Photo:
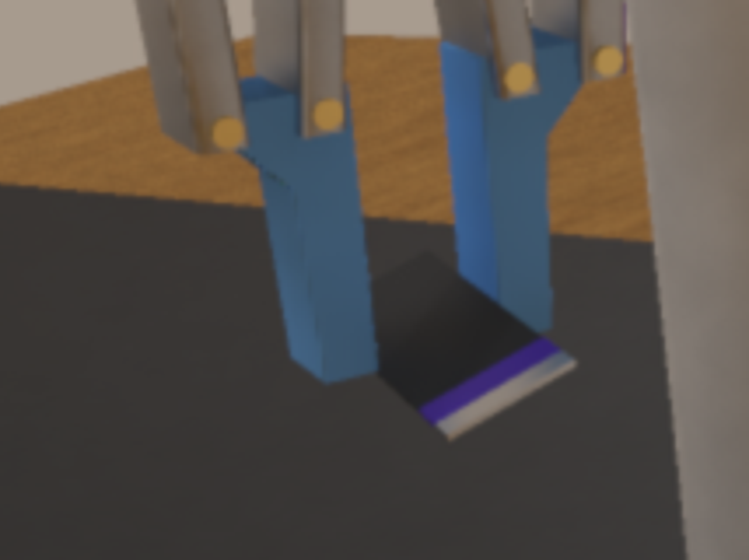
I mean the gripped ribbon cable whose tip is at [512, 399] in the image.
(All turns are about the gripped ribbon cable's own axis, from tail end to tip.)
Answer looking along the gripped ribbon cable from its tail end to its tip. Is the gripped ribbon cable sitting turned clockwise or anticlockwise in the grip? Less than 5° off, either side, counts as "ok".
clockwise
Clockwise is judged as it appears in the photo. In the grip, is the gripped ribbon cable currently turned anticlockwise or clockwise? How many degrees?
17.6° anticlockwise
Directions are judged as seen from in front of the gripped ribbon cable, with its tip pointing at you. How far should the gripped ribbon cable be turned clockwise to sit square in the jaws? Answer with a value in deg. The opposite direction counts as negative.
17.6
